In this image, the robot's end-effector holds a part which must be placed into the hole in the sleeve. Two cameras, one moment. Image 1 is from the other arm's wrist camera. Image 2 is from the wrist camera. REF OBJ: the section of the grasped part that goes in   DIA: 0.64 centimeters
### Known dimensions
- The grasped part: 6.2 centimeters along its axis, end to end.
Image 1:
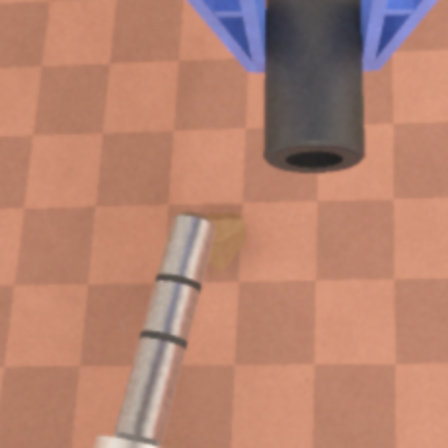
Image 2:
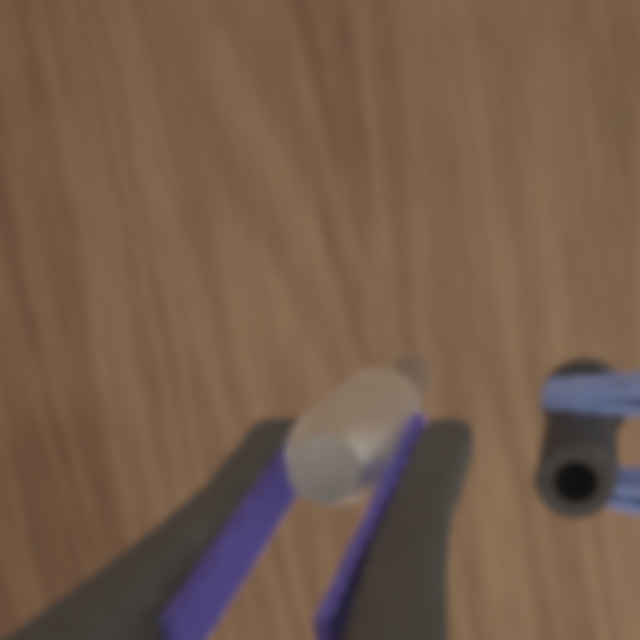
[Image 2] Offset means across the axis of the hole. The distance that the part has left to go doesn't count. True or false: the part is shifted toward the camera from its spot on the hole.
True
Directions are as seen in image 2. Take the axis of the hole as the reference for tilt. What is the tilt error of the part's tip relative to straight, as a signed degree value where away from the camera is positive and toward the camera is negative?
+12.3°
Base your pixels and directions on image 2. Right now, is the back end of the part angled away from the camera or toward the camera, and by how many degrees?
Toward the camera, 12.3 degrees
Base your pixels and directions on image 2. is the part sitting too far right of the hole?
no
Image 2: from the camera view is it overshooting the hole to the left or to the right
to the left
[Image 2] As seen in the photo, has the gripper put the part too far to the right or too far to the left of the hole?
It has put it too far to the left.
